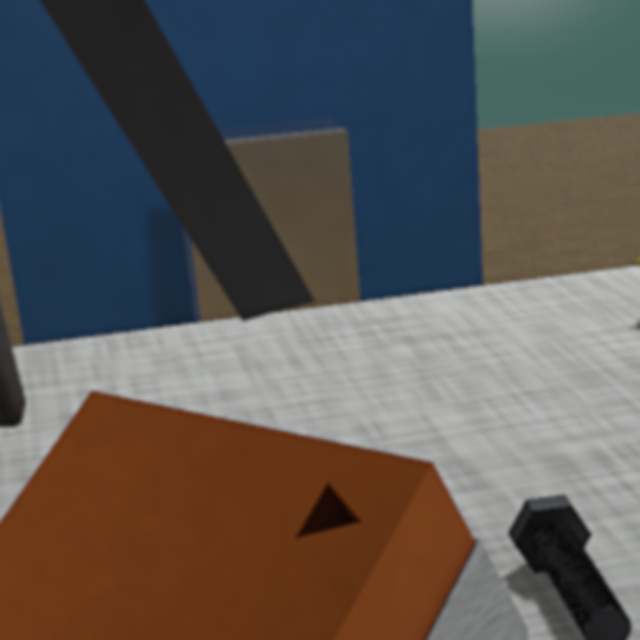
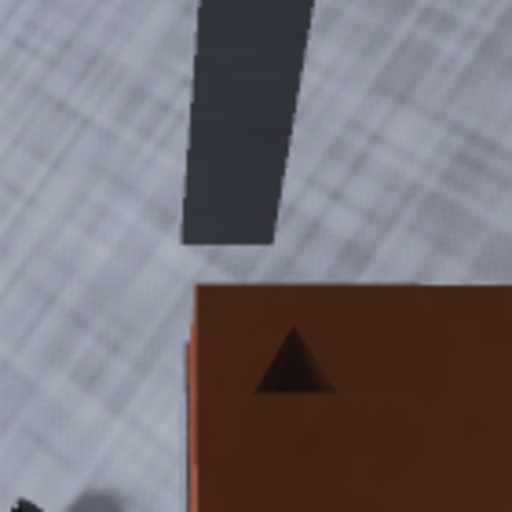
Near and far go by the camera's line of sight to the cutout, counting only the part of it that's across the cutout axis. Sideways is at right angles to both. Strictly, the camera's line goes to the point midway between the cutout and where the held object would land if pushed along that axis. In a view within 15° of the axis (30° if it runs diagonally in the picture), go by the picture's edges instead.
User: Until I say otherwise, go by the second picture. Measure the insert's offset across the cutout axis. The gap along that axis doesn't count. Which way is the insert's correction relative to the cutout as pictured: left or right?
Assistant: Right
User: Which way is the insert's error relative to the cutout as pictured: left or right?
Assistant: Left
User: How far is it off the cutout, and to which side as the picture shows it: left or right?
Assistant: 10.7 mm to the left
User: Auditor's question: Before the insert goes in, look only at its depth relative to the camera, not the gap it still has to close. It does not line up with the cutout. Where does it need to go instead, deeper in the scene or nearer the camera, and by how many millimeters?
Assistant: Nearer the camera, 0.9 mm
